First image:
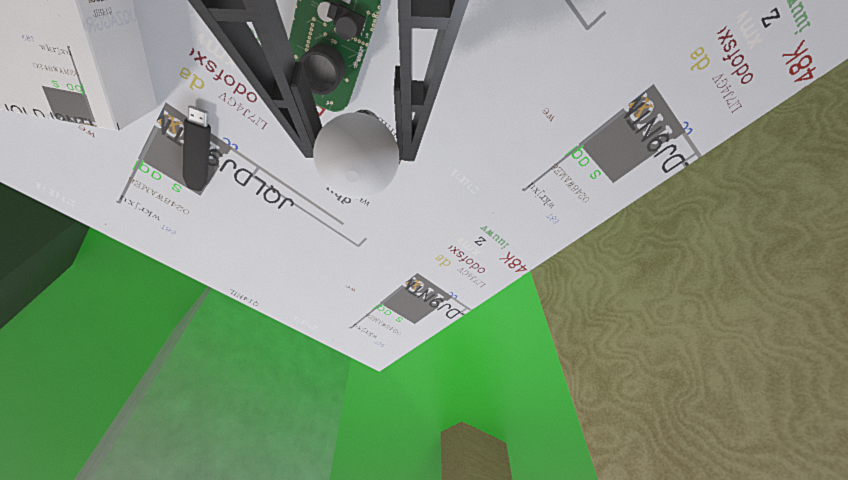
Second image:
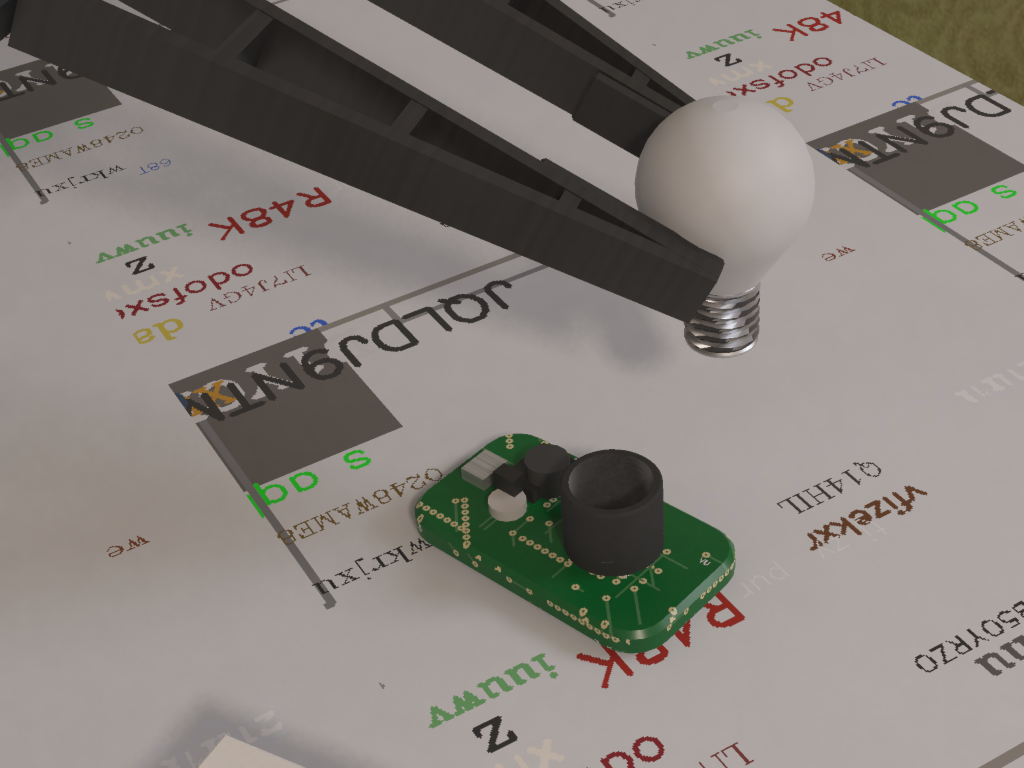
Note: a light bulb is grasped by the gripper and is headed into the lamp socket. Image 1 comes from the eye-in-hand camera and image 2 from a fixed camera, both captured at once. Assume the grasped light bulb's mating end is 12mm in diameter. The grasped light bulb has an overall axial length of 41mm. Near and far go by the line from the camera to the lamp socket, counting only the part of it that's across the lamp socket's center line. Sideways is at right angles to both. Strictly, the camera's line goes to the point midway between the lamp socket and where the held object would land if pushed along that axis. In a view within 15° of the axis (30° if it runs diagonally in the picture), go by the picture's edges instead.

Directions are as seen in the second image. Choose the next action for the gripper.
Shift the light bulb 17.7 mm to the left and 15.1 mm nearer to the camera. Then slide it straight in.
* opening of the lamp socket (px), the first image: [318, 73]
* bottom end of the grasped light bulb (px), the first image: [365, 124]
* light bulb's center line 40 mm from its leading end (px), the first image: [352, 175]
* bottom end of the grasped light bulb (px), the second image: [721, 338]
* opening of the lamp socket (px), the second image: [611, 480]
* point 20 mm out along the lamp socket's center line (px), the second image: [606, 380]
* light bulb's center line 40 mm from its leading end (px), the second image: [725, 109]
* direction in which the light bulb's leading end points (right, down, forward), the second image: [0.06, 0.81, 0.59]
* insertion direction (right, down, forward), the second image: [0.07, 0.79, 0.61]
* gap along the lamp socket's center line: 16.4 mm
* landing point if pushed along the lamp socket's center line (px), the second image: [720, 418]
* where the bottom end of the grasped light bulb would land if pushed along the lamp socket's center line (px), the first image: [370, 109]
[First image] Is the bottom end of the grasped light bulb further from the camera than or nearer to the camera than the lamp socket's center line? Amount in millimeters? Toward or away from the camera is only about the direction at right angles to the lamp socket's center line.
further, 0.3 mm
